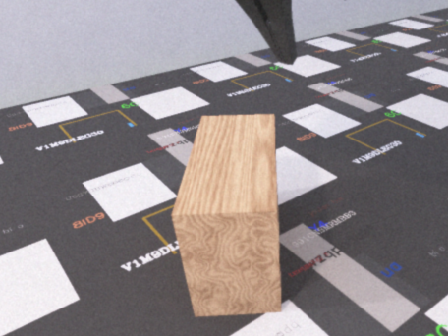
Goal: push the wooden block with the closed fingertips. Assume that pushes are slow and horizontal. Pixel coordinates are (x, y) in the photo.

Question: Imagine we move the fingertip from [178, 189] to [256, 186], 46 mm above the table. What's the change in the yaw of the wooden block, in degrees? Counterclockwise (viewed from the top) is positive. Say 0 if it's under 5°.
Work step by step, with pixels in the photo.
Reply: In the photo, it goes mostly right.
The center of mass is at [238, 205].
The push's line passes above the center of mass.
Pushing right, above the center of mass, turns it clockwise.
Answer: -19
